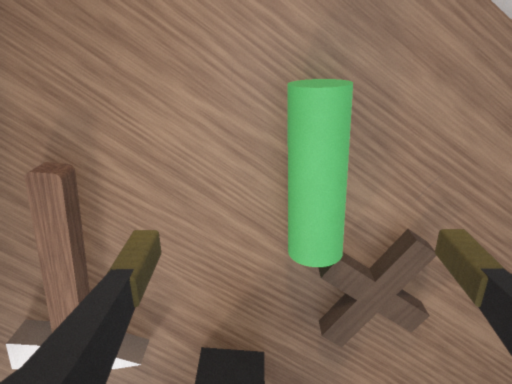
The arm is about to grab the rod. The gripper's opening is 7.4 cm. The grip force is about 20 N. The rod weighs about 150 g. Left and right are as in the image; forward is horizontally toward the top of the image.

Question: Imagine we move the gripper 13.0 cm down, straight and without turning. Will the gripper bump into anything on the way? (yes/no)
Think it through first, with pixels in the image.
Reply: Path of the gripper's tip: (297, 241) to (277, 126)
Height above the table: 18.0 cm to 5.0 cm
Nothing is in the way.
Answer: no
